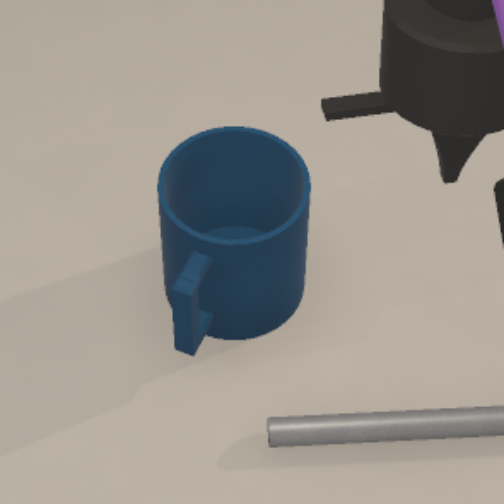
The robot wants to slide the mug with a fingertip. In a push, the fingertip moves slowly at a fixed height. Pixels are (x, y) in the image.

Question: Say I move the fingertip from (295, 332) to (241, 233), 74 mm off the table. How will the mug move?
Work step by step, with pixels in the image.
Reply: In the image, it goes mostly up.
The center of mass is at (230, 249). Projected to the push's height, it's at (229, 213).
The push's line passes through the center of mass.
Pushing up, through the center of mass, slides it with almost no turn.
Answer: It slides along with almost no turn.
